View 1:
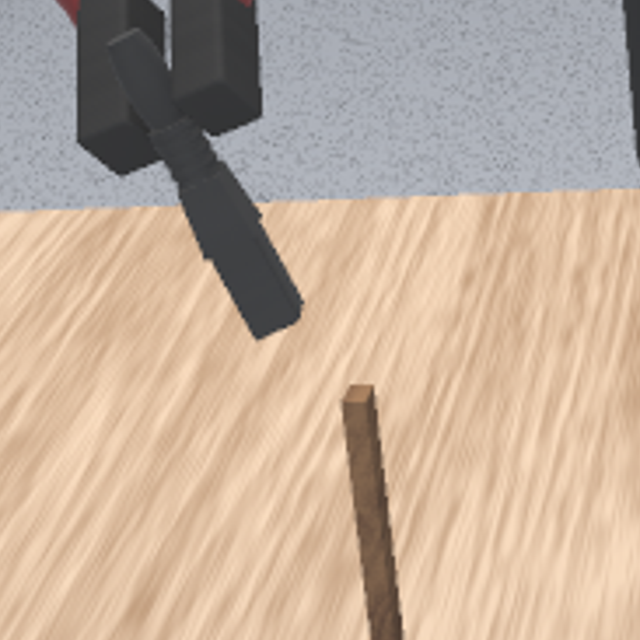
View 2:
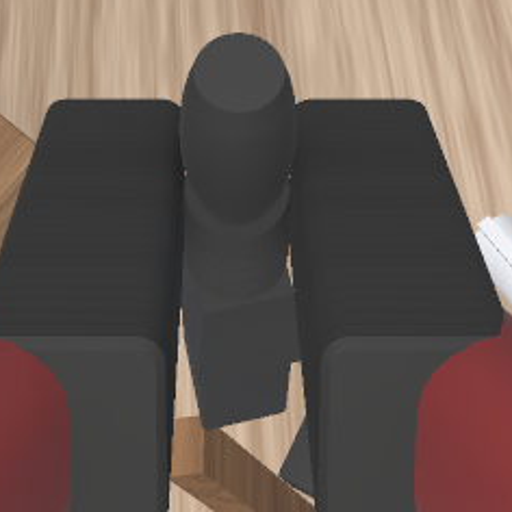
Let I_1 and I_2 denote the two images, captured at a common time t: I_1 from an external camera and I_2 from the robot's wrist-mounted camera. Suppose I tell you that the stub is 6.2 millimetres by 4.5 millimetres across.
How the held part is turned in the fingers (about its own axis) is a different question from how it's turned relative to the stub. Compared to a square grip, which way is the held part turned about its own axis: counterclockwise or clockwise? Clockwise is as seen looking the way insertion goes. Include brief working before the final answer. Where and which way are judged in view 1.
Across its leading end, its midline runs from (258, 332) to (302, 311)
Square in the fingers, that would run from (259, 330) to (301, 313)
So it's rolled about 13° counterclockwise
So: counterclockwise
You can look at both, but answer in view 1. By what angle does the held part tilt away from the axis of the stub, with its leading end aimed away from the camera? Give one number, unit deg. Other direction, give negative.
-8
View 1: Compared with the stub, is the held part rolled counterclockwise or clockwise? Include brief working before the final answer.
Across its leading end, its midline runs from (258, 332) to (302, 311)
Matched to the stub, that would run from (259, 330) to (301, 313)
So it's rolled about 12° counterclockwise
So: counterclockwise
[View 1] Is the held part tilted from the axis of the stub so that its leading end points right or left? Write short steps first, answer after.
Leading end at (280, 321)
50 mm back along its center line: (143, 74)
If it were straight, that would be at (245, 54)
The difference has a component of 104.5 px left
At about 6.02 px/mm, that's 104.5 / 6.02 = 17.4 mm
Its back end leans asin(17.4 / 50) = 20° that way, so its leading end points right
So: right
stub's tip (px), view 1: (357, 393)
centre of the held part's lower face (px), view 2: (233, 370)
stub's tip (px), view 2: (184, 445)
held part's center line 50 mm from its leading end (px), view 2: (238, 126)
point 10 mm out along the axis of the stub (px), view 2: (148, 417)
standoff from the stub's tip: 14.9 mm
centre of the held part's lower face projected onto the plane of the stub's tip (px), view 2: (283, 417)
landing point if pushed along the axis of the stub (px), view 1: (290, 398)
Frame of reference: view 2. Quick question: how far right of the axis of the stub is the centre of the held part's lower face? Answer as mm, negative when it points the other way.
11.7
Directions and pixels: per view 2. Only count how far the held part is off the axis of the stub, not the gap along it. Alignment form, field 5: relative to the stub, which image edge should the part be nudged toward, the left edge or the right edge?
Left edge
